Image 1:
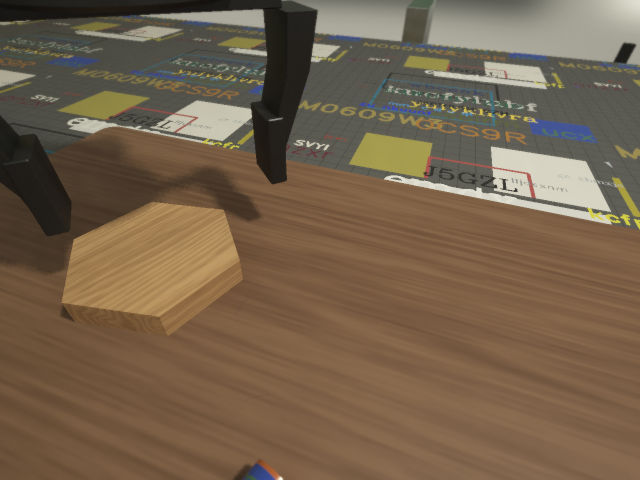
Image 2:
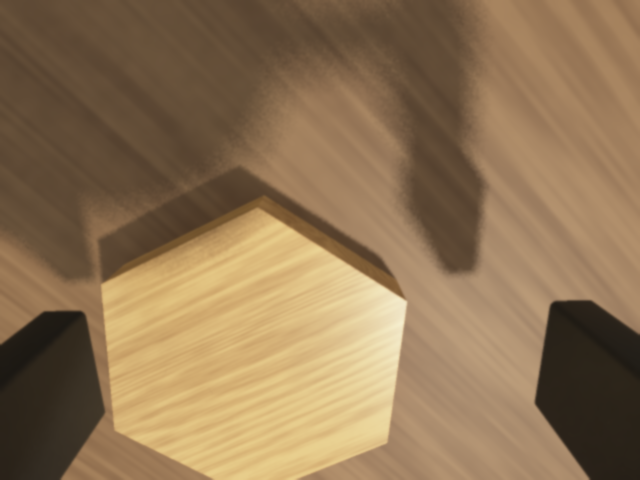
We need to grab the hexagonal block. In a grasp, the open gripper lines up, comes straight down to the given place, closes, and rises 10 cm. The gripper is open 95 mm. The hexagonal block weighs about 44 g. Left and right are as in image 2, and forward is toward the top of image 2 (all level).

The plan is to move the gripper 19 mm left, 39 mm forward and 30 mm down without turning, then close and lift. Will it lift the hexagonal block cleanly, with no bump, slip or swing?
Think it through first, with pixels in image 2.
Open fingertips: (53, 163) and (428, 156)
Their height above the table: 4 mm
Way in: clear.
The fingers overlap it by 10 mm from their tips.
They only catch its edge, so the first finger pushes it aside.
Answer: No.
